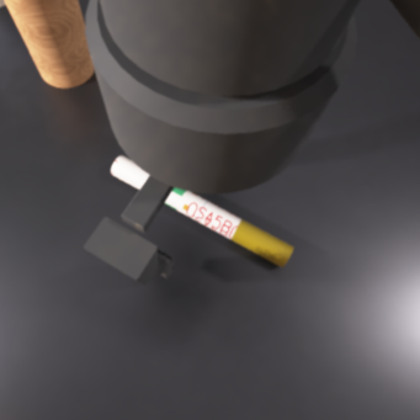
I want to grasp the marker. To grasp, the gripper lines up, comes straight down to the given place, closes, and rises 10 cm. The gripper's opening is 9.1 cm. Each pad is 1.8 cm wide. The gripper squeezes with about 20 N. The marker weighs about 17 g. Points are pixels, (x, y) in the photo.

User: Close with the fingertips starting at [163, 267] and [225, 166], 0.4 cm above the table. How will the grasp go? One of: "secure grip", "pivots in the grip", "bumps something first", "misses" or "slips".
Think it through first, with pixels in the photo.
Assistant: Way in: clear.
The fingers overlap it by 1.2 cm from their tips.
Width at the pads: 1.5 cm
Once gripped, the pads press on it head-on.
Weight: about 17 g
Center of mass: [199, 209], 0.1 cm horizontally from the middle of where it's gripped
The pads can hold that.
Answer: secure grip
